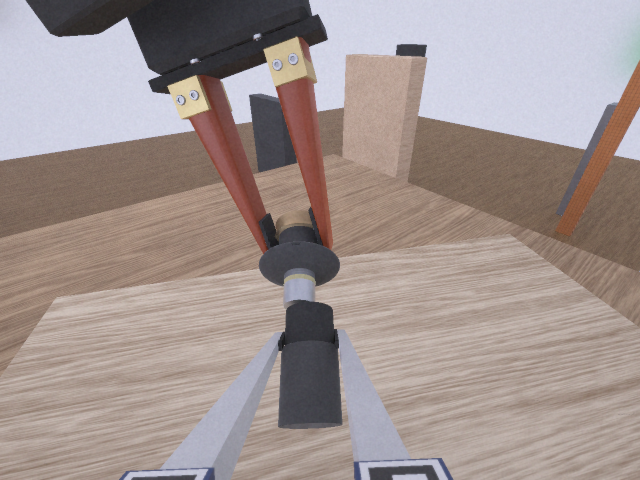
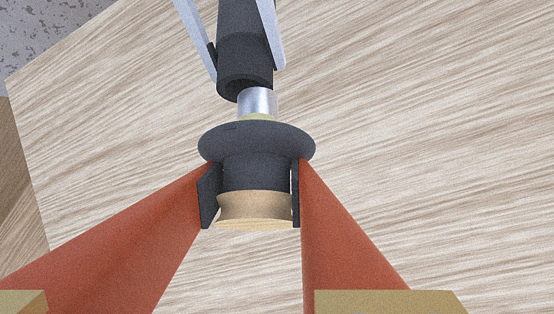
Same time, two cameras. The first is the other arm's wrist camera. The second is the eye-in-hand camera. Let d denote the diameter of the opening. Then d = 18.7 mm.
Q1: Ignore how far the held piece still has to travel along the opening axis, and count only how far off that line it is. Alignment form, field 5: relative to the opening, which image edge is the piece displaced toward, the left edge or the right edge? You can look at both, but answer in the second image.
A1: Right edge
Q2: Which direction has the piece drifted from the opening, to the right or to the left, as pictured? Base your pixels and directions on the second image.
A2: It has drifted to the right.
